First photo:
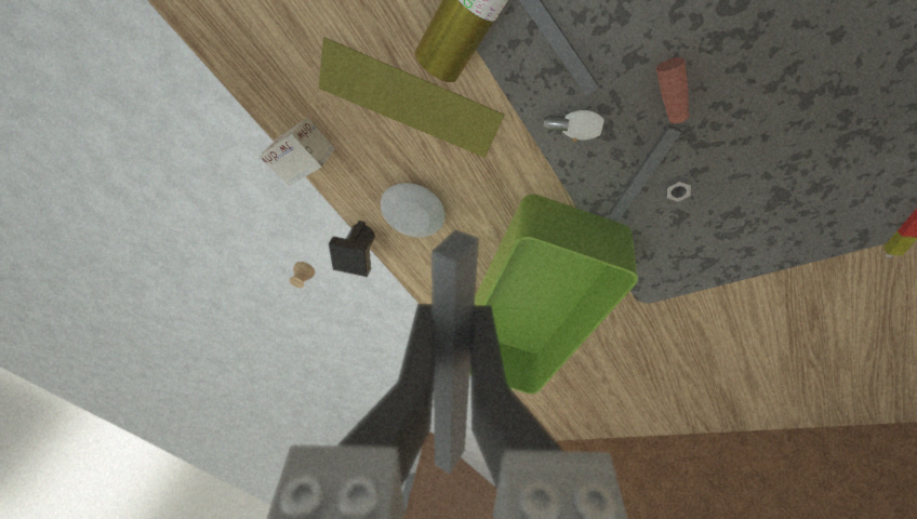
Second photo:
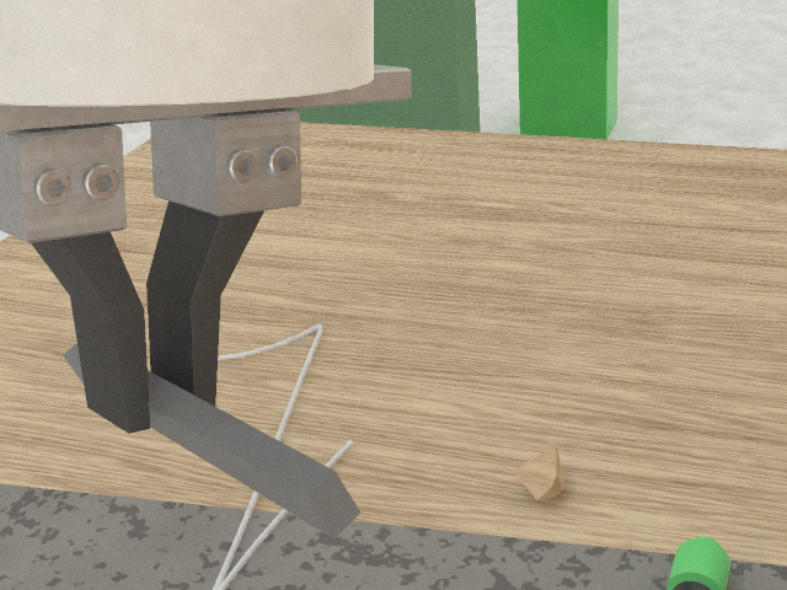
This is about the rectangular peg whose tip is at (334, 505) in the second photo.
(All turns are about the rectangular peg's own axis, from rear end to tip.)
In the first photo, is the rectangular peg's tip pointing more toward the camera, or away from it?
Away
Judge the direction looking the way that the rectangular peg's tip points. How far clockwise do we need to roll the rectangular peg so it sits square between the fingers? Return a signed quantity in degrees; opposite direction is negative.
-31
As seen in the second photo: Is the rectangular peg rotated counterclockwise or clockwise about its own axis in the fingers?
Counterclockwise
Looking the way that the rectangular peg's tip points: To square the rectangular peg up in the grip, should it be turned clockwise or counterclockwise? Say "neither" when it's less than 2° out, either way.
Counterclockwise
